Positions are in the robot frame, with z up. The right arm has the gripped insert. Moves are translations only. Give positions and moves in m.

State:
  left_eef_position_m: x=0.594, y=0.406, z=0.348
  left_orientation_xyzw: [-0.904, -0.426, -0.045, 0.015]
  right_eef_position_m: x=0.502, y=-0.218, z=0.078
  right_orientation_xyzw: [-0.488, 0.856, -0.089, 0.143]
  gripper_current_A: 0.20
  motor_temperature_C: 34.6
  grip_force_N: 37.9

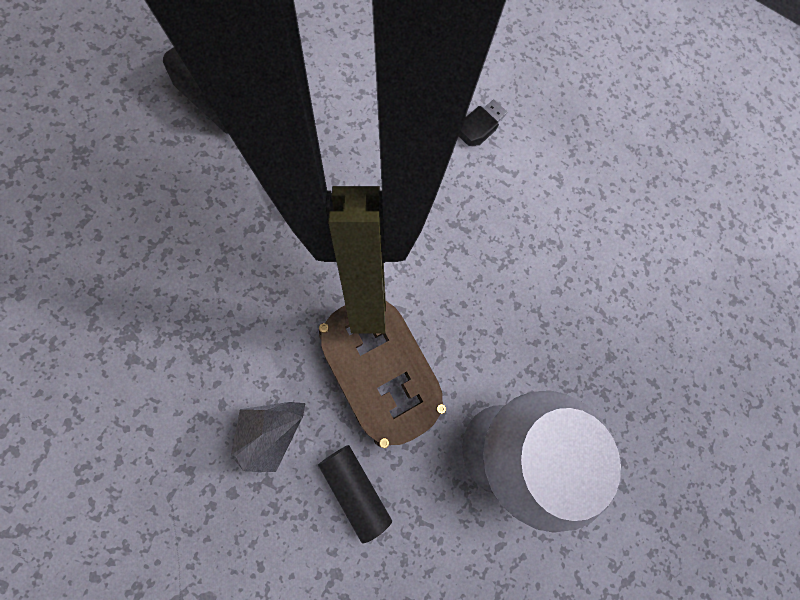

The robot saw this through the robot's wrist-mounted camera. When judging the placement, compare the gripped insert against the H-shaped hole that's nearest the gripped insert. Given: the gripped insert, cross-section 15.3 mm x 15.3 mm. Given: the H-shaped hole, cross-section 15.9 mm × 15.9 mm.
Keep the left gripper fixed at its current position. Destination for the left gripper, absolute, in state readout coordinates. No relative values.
x=0.594, y=0.406, z=0.348
